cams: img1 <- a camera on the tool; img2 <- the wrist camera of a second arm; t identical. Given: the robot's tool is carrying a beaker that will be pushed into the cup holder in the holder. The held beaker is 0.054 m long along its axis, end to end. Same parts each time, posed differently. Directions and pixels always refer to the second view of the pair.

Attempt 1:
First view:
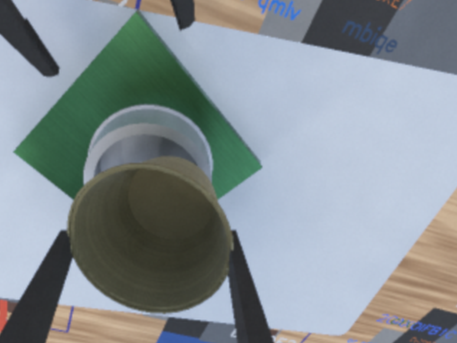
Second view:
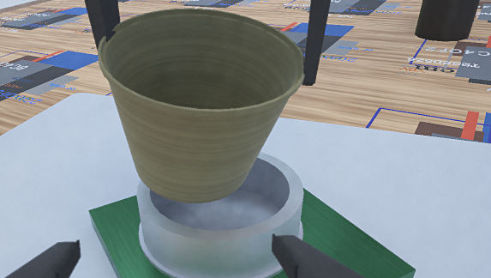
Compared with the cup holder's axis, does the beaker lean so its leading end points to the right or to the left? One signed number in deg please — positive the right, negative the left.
-7
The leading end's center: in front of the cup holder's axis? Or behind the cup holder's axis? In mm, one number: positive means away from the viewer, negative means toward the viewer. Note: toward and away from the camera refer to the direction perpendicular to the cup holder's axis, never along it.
7.4
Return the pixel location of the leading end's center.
(191, 161)
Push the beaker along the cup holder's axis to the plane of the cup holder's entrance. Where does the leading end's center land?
(192, 178)
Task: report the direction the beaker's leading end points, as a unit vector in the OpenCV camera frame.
[-0.05, 0.69, 0.72]
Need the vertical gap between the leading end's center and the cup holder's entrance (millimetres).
8.9

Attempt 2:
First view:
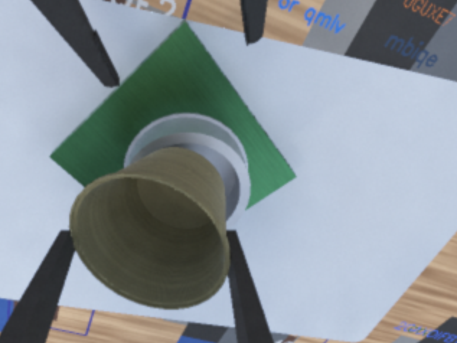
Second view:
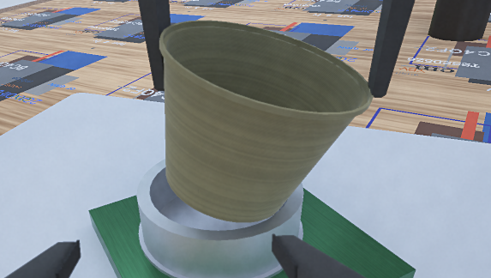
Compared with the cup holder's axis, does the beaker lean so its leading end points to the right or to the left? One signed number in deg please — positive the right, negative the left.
-16
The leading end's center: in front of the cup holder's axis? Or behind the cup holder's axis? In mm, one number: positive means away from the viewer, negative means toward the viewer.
-7.1
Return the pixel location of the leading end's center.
(224, 180)
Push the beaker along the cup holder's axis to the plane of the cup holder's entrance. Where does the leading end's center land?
(224, 194)
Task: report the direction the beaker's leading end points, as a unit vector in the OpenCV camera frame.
[-0.20, 0.76, 0.61]
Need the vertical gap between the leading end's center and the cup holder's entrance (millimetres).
7.3

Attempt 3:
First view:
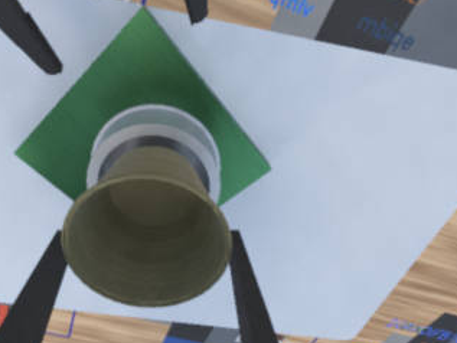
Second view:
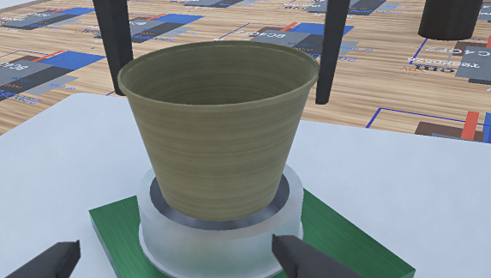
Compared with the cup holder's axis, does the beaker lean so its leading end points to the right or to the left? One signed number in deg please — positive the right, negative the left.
0
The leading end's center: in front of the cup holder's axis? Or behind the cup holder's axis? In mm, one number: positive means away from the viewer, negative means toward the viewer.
0.0
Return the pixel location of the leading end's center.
(218, 185)
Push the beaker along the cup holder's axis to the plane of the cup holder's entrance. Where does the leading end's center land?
(218, 185)
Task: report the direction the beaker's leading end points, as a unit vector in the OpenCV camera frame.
[0.07, 0.82, 0.56]
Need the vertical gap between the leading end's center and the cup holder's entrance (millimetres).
0.2

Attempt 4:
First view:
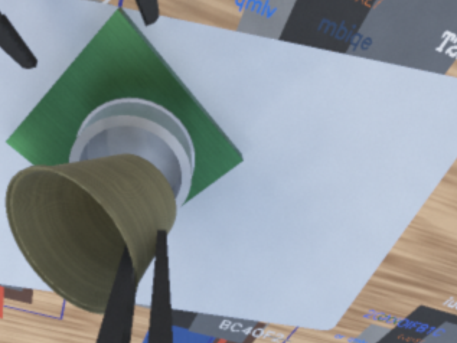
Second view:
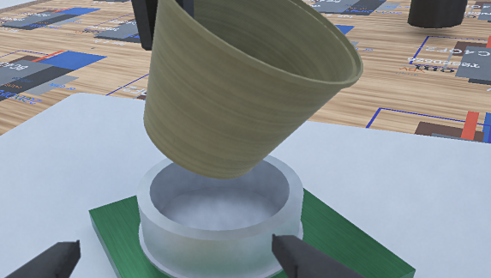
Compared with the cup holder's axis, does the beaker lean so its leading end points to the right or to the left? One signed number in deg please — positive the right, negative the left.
-25
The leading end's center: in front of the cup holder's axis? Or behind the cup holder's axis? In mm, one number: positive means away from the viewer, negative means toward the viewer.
1.7
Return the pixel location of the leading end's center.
(201, 133)
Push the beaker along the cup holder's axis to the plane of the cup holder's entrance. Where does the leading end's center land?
(203, 184)
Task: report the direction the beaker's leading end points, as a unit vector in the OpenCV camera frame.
[-0.35, 0.64, 0.68]
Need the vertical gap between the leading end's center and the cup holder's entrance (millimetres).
25.7

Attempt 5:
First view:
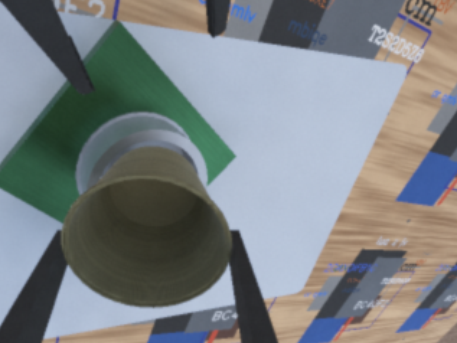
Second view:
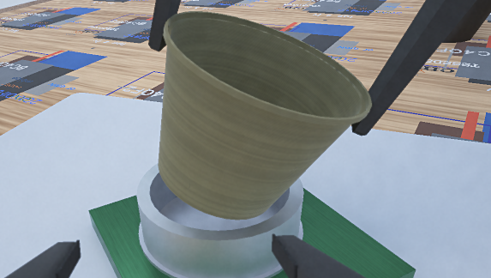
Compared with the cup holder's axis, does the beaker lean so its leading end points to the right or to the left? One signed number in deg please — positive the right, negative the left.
-21
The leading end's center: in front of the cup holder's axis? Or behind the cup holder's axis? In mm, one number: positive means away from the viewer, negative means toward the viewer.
-6.7
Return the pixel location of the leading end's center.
(216, 176)
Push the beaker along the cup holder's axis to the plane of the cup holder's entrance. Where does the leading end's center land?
(216, 194)
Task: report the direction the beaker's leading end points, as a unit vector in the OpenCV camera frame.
[-0.28, 0.73, 0.62]
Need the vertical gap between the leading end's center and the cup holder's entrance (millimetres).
9.6

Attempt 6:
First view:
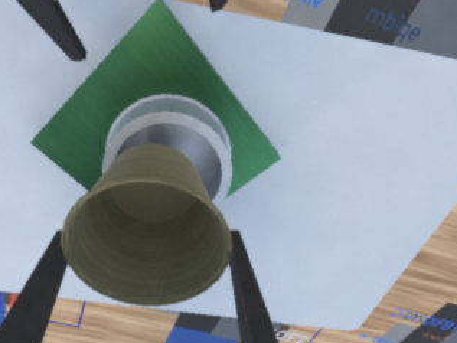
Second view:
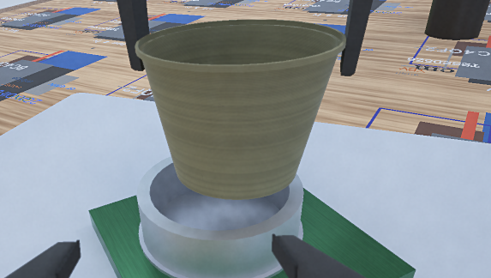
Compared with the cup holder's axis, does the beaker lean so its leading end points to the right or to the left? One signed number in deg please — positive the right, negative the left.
0
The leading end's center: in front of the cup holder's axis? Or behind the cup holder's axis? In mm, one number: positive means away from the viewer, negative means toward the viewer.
-0.8
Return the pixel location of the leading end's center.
(235, 167)
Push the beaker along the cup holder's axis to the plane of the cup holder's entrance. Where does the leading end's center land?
(234, 186)
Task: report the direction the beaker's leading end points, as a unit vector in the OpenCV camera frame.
[0.06, 0.85, 0.53]
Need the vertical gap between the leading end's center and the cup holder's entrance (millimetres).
10.1
